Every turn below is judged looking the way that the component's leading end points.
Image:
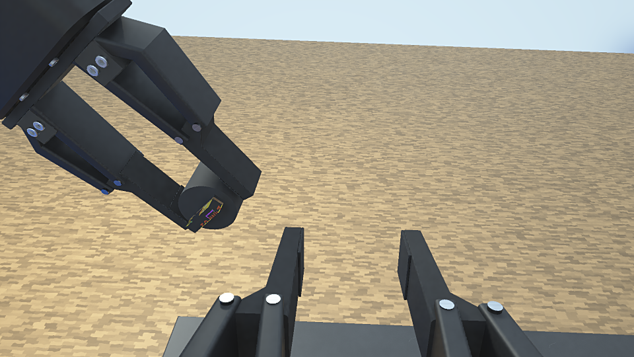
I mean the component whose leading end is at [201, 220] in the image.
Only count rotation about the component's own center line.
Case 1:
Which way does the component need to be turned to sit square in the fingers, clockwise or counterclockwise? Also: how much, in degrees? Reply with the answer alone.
Counterclockwise, 11°

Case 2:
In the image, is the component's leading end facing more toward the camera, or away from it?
Toward
